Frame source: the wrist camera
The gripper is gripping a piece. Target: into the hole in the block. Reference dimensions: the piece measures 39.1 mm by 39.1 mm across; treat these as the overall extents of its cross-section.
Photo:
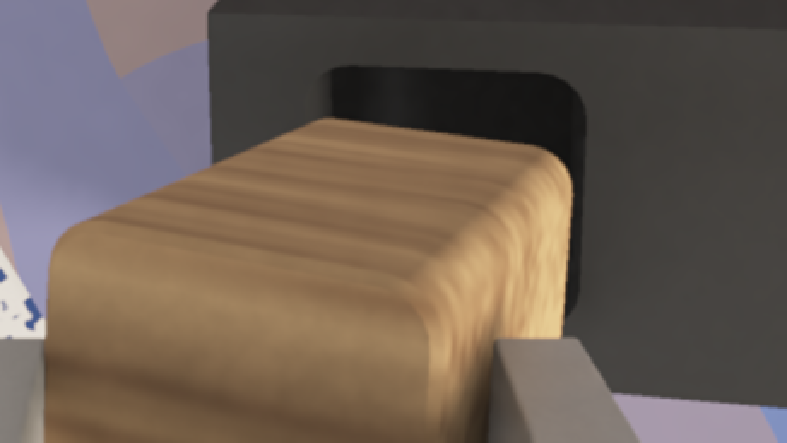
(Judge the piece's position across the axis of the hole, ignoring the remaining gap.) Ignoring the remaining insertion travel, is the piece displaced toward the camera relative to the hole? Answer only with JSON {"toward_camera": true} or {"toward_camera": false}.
{"toward_camera": false}

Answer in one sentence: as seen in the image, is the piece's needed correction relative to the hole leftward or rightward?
Its needed correction is rightward.

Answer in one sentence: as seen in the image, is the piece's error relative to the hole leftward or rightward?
Its error is leftward.

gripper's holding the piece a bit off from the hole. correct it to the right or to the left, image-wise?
to the right

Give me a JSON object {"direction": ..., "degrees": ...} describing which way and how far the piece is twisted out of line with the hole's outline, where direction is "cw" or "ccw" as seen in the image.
{"direction": "cw", "degrees": 1.7}

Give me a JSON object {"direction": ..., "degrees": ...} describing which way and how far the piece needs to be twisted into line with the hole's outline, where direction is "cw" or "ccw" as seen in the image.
{"direction": "ccw", "degrees": 1.7}

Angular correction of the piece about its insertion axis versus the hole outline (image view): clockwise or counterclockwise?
counterclockwise

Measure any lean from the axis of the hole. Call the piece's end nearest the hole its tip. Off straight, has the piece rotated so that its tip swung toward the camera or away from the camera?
Away from the camera

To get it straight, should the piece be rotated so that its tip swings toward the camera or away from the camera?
Toward the camera

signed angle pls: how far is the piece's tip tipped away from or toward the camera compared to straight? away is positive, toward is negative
+9.4°

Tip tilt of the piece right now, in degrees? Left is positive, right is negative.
-13.4°

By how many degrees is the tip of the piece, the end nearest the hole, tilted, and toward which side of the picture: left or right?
13.4° to the right
